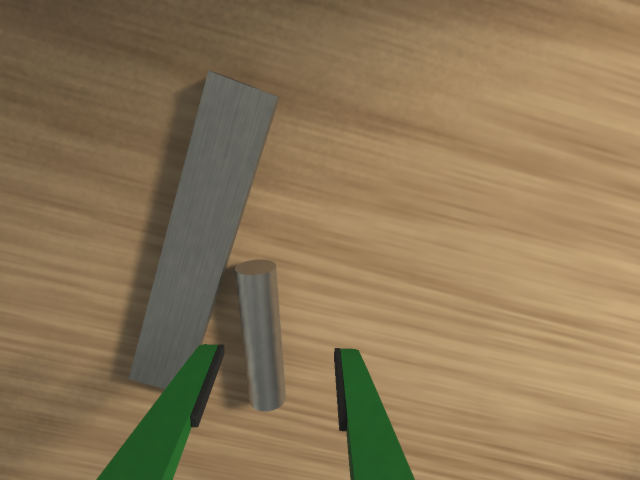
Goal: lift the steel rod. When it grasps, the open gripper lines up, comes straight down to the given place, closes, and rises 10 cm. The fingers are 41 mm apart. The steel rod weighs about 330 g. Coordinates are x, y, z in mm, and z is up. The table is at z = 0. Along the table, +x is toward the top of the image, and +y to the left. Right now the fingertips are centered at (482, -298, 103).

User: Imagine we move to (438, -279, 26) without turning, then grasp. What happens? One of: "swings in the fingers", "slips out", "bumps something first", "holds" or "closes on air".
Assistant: closes on air

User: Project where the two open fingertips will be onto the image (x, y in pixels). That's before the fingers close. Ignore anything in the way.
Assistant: (225, 337) and (296, 339)

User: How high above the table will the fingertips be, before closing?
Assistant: 26 mm

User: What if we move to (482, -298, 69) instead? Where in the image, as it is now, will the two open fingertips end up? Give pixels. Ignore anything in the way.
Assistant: (240, 305) and (330, 308)

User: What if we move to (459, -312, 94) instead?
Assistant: (268, 383) and (367, 385)

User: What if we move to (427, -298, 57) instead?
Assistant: (250, 389) and (329, 391)

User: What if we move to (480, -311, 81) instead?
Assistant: (266, 321) and (362, 324)
